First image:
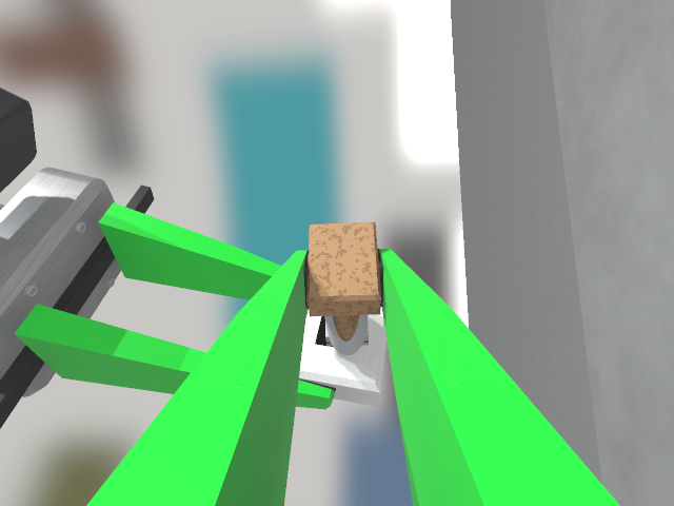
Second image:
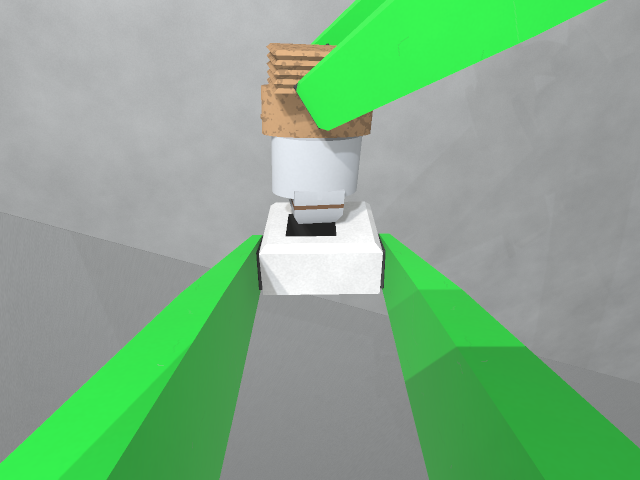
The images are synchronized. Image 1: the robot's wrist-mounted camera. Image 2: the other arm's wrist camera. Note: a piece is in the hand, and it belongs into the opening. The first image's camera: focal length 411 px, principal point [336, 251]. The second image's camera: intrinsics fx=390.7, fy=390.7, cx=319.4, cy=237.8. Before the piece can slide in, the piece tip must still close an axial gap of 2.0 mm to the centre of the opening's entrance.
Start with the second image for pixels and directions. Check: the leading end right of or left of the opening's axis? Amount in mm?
1.0 mm right
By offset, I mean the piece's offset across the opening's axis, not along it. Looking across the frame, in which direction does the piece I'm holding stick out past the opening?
To the right.
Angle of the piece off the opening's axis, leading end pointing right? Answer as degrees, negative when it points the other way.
-3.6
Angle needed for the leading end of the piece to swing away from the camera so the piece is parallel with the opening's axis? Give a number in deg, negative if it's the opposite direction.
-0.7
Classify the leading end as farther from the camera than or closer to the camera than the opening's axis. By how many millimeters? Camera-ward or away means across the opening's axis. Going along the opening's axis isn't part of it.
4.0 mm farther
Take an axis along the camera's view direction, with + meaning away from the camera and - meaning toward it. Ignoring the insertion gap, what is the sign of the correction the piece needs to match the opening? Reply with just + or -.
-
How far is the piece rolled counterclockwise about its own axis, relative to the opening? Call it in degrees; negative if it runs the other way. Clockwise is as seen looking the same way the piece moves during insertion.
11.2
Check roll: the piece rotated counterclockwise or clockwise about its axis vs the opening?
Counterclockwise
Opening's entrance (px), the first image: [338, 329]
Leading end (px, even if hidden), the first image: [347, 330]
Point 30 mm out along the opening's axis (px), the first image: [337, 291]
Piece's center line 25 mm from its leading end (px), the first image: [345, 302]
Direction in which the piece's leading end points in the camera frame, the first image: [0.05, 0.58, 0.81]
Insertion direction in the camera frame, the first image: [0.02, 0.63, 0.78]
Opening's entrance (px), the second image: [311, 224]
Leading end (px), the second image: [313, 214]
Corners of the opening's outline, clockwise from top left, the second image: [288, 213], [334, 213], [336, 235], [285, 236]
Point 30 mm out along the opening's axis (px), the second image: [309, 141]
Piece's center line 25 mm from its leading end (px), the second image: [316, 147]
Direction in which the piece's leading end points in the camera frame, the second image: [-0.05, 0.86, 0.51]
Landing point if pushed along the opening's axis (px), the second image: [313, 219]
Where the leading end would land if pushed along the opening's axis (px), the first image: [347, 332]
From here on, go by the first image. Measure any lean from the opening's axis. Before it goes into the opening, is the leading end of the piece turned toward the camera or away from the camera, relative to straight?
away
